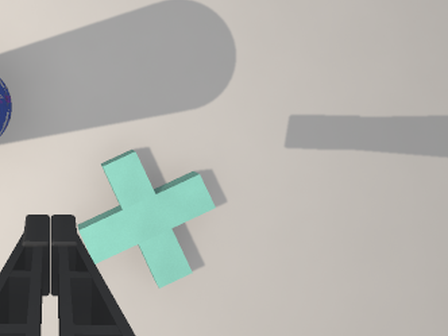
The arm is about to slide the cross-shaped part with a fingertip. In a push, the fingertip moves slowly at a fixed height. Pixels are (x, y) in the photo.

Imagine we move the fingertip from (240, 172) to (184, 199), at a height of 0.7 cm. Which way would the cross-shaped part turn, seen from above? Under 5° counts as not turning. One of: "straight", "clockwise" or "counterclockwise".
straight
